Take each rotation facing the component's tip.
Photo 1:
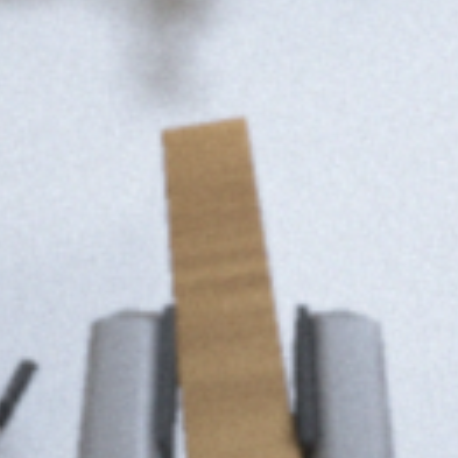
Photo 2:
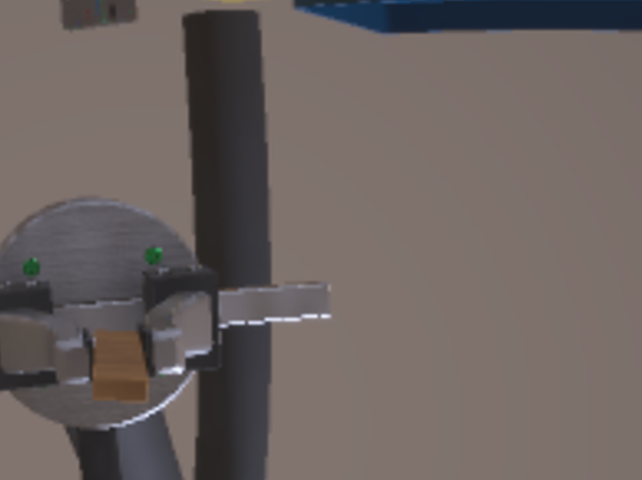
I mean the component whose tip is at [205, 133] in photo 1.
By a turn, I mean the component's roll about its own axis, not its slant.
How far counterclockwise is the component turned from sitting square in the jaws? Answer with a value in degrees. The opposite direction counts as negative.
-7

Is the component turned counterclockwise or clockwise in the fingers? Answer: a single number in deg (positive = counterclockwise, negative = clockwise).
-7
